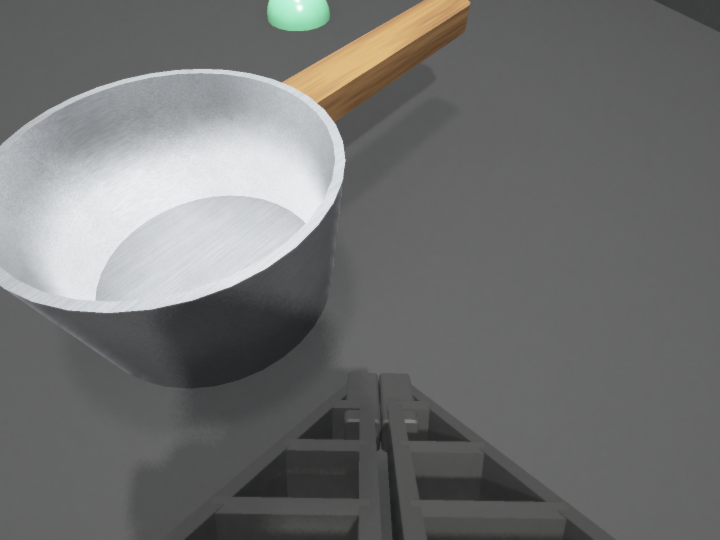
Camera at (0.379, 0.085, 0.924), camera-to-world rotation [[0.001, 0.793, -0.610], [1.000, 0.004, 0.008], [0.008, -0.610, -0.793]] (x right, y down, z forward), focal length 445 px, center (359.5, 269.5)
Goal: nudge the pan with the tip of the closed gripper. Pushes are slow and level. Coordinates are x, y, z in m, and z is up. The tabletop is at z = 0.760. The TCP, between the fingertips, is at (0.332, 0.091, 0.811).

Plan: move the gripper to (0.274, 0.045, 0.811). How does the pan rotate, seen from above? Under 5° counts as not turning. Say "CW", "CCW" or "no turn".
no turn
